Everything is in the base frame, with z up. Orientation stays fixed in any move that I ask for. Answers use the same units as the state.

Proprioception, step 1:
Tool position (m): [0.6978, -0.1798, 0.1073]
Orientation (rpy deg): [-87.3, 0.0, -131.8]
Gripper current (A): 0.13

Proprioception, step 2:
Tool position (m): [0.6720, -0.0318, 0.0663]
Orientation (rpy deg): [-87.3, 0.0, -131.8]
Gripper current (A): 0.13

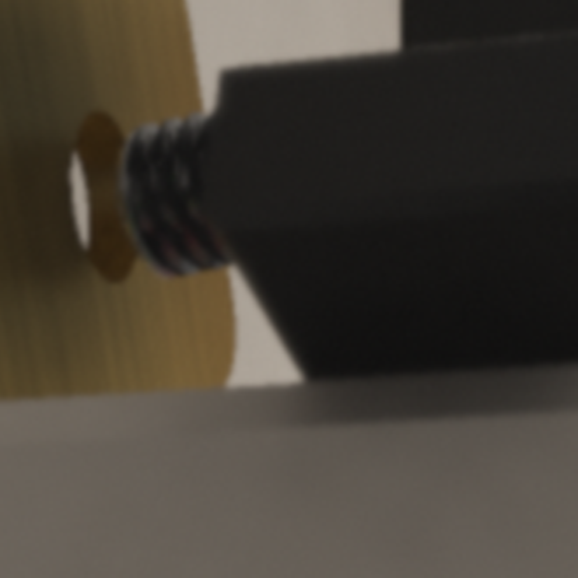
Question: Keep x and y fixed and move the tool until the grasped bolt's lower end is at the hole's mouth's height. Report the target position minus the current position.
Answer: [0.0000, 0.0000, -0.0039]
